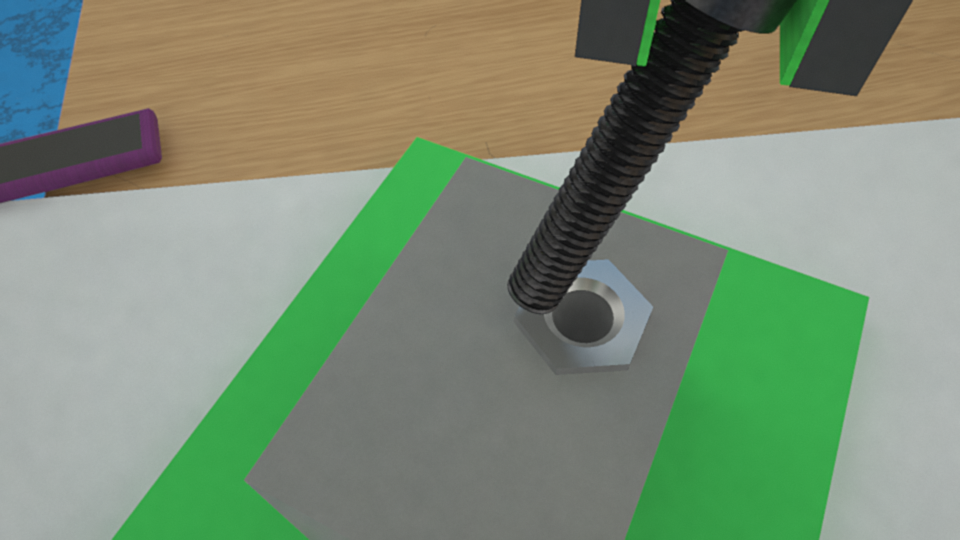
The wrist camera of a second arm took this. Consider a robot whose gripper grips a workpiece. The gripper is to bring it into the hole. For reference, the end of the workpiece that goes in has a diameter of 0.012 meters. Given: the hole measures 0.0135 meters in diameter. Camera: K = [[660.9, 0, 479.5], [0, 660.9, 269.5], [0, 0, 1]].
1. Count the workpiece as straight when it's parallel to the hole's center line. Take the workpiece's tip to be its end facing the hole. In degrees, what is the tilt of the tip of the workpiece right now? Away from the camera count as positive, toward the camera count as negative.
-14°
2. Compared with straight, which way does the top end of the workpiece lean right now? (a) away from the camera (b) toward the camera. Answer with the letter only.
a
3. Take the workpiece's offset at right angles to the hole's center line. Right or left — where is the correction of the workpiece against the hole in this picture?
Right
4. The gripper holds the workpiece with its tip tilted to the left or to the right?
The tip is tilted to the left.
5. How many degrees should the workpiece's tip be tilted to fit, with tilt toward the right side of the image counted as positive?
19°
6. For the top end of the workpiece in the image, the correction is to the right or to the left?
left
